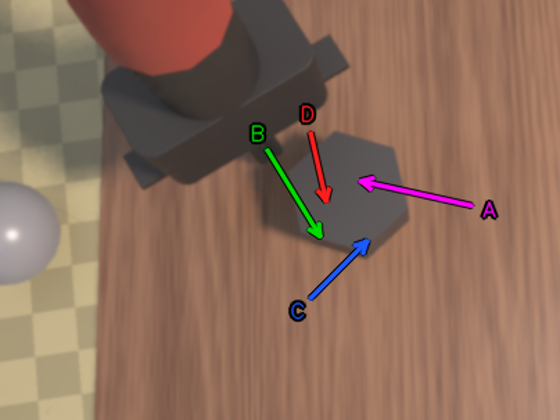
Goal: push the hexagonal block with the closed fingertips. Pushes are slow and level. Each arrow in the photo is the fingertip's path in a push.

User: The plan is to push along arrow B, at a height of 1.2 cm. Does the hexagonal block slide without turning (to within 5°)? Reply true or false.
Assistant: false

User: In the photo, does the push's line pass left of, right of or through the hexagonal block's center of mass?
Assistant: Left of it

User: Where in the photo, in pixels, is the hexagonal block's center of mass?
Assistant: (351, 197)

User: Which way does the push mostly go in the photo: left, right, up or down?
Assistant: down

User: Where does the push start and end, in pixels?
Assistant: From (267, 150) to (320, 236)
